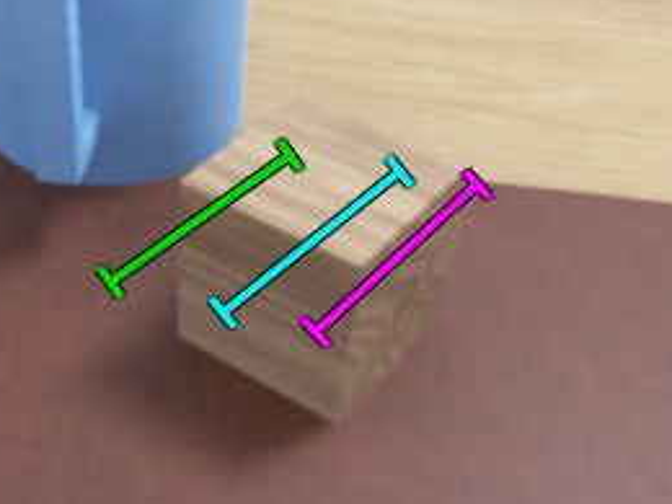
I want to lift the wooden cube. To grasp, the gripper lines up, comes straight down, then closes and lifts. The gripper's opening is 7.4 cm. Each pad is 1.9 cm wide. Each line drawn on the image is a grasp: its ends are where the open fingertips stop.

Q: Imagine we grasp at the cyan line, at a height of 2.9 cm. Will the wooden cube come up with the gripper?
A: Yes
